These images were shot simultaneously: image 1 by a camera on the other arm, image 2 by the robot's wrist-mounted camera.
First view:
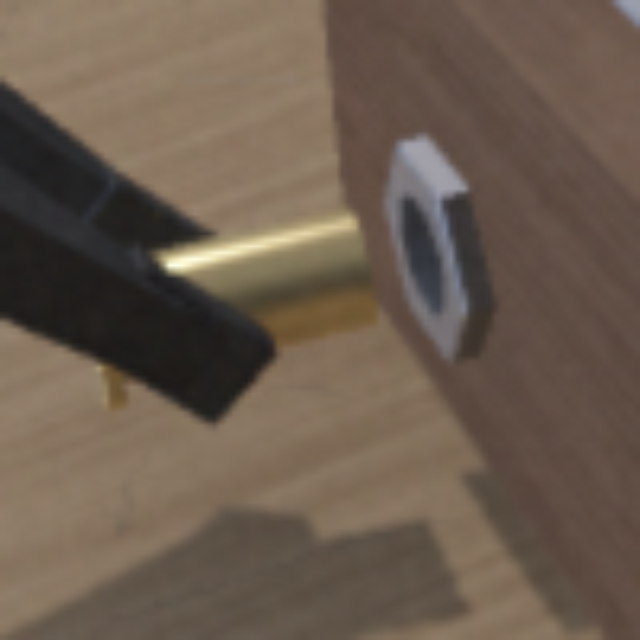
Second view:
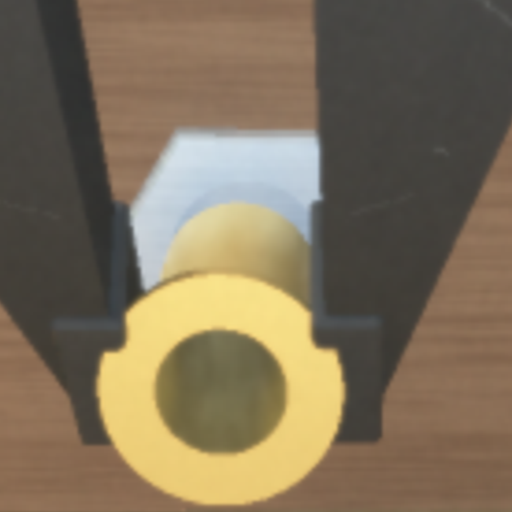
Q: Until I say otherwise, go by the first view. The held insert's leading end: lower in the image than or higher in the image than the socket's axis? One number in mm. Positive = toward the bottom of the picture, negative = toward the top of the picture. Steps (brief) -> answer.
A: Leading end at (360, 267), socket at (421, 255)
Gap along the axis ≈ 6.6 mm
Pushed straight in, it lands at (418, 251)
Its miss has a component of 4.6 px toward the top of the picture
Scale that way ≈ 9.39 px/mm
Offset = 4.6 / 9.39 = 0.5 mm
Answer: -0.5

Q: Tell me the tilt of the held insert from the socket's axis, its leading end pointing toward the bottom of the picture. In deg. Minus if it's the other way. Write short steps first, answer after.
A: Leading end at (360, 267)
10 mm back along its center line: (269, 288)
If it were straight, that would be at (271, 291)
The difference has a component of 2.9 px toward the top of the picture
At about 9.53 px/mm, that's 2.9 / 9.53 = 0.3 mm
Its rear end leans asin(0.3 / 10) = 2° that way, so its leading end points toward the bottom of the picture
Answer: 2

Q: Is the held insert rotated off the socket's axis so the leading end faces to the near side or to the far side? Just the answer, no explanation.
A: Near side

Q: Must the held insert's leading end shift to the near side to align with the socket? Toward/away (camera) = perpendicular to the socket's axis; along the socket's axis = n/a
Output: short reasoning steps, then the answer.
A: The first view: leading end at (360, 267), socket at (421, 255)
The second view: leading end at (240, 277), socket at (247, 257)
Let g be the gap along the axis, d the offset away from the first view's camera, and s the offset downward in the first view
s ≈ -0.5 mm
In the first view it looks 6.6 mm out along the axis: 0.96 g + 0.26 d = 6.6
In the second view it looks -0.9 mm across the axis (right is positive): -0.92 d + 0.39 s = -0.9
Solving: g = 6.7 mm, d = 0.8 mm
Answer: Yes
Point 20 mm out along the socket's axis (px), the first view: (242, 303)
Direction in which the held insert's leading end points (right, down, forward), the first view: [0.96, -0.22, 0.17]
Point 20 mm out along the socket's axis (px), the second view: (259, 321)
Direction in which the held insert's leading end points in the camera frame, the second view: [-0.01, -0.39, 0.92]
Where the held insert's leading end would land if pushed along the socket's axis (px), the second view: (236, 257)
